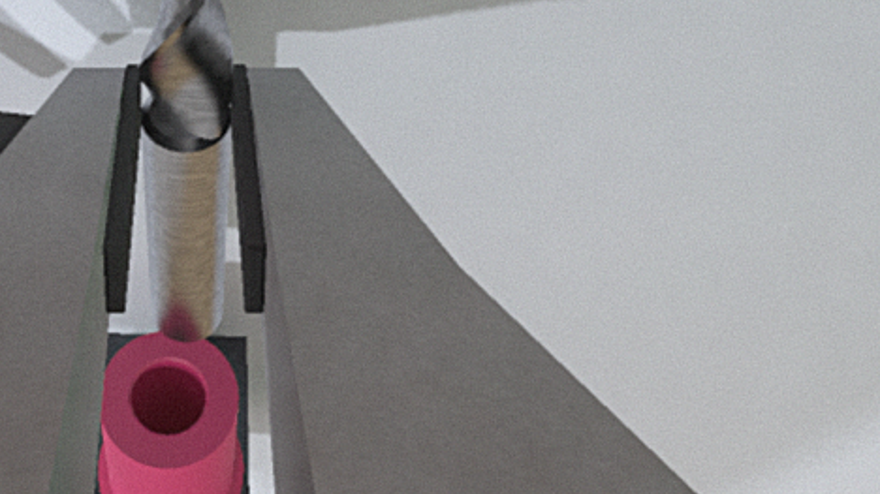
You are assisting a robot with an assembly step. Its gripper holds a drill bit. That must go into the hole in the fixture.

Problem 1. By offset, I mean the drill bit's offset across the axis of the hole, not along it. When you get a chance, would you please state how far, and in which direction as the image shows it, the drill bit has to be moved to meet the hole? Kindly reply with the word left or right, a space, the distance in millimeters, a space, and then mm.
left 3.4 mm

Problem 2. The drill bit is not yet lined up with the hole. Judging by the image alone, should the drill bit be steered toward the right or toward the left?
Toward the left

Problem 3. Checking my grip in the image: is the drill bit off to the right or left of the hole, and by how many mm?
Right, 3.4 mm

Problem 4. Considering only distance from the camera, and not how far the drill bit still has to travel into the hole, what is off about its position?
It is too far from the camera

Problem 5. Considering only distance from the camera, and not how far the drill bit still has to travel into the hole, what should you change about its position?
Move it closer to the camera

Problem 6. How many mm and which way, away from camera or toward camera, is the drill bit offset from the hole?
8.8 mm away from the camera.
